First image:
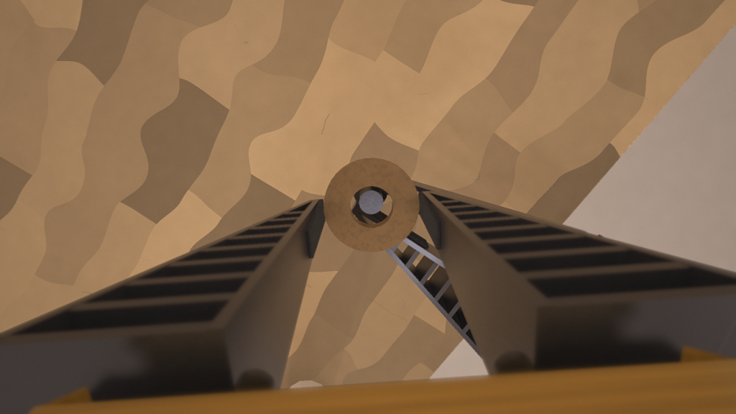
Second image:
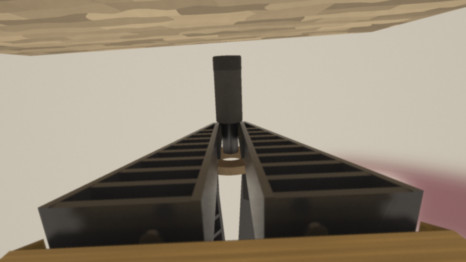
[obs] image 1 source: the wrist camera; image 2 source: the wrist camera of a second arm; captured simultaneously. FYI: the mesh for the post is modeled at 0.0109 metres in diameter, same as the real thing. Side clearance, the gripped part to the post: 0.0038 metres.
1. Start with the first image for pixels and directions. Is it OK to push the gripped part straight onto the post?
Yes. It's lined up and straight, so guide it straight on.
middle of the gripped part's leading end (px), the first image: (371, 204)
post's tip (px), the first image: (371, 202)
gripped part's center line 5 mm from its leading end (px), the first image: (371, 207)
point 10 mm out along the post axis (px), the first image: (371, 208)
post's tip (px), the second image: (230, 151)
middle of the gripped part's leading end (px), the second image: (230, 155)
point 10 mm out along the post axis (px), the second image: (231, 165)
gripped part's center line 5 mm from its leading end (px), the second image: (231, 162)
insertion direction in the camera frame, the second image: [-0.04, -0.97, -0.25]
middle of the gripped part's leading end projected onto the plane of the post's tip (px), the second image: (230, 151)
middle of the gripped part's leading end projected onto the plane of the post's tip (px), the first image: (371, 202)
